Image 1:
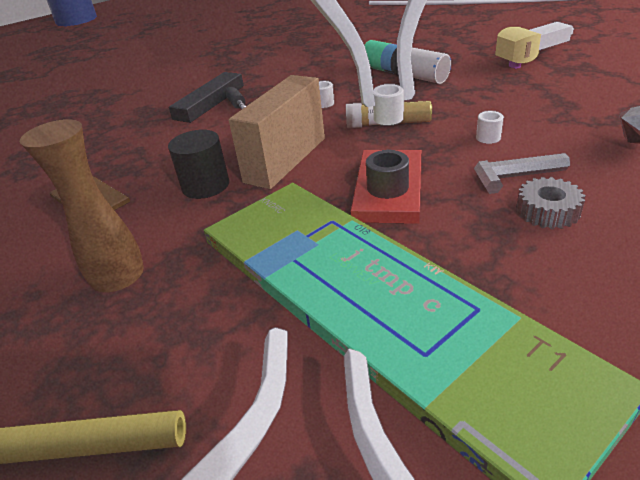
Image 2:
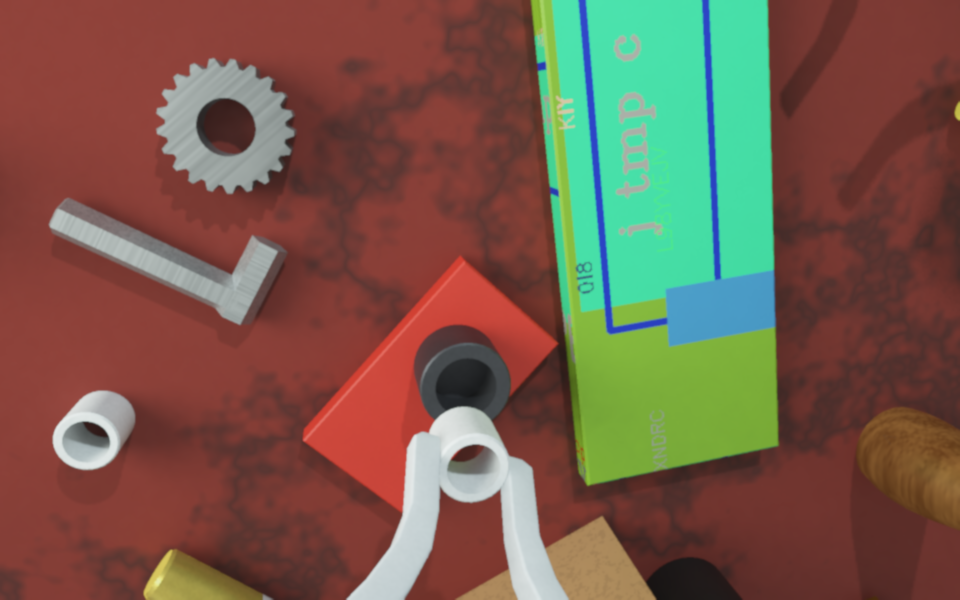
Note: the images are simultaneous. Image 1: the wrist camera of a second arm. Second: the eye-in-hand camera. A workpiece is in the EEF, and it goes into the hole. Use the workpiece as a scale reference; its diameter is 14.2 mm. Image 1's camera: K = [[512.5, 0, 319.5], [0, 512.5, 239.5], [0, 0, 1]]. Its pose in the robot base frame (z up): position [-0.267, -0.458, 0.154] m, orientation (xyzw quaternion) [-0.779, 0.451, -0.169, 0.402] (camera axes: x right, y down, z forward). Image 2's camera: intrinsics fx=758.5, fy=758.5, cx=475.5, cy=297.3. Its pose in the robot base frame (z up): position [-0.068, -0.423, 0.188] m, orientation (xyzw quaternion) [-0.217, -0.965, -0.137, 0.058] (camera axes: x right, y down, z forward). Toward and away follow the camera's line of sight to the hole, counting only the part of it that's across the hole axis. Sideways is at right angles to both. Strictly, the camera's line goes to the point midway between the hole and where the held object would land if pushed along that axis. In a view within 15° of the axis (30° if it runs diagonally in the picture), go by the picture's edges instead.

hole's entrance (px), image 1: (387,159)
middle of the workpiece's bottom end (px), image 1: (388,118)
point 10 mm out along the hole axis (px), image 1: (386,141)
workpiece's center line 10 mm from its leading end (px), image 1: (388,98)
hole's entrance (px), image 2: (466,387)
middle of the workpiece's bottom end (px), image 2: (462,439)
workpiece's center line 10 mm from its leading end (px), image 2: (470,459)
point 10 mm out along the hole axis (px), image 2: (473,403)
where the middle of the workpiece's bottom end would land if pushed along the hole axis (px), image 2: (449,403)
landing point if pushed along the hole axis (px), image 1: (388,154)
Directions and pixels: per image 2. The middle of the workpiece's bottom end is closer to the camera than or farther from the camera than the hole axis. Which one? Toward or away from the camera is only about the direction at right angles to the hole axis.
farther
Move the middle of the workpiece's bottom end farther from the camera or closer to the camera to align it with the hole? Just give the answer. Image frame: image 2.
closer
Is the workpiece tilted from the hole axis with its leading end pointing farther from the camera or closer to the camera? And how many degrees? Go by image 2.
1° farther
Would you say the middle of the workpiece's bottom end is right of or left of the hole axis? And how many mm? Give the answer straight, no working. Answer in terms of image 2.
5.1 mm left
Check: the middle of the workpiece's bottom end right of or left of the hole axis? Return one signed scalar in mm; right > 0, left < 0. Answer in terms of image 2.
-5.1
